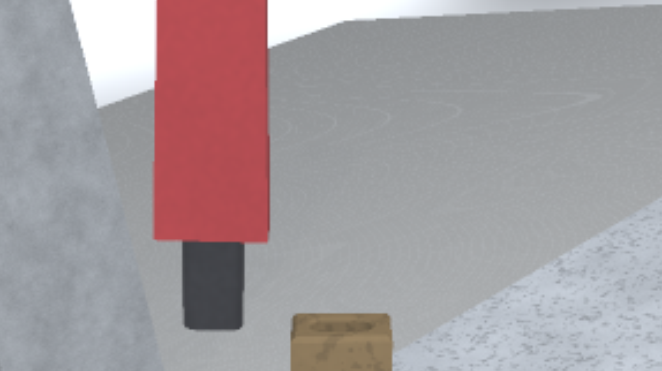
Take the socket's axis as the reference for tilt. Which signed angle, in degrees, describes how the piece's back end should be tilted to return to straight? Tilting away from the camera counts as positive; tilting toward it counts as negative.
-3°

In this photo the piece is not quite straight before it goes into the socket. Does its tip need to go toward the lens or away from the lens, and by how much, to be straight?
Away from the lens, 3°

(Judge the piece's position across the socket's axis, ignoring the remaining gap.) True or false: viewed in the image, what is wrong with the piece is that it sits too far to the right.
False

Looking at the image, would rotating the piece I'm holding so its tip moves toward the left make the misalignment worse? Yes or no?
Yes

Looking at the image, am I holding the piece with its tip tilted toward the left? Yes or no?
Yes
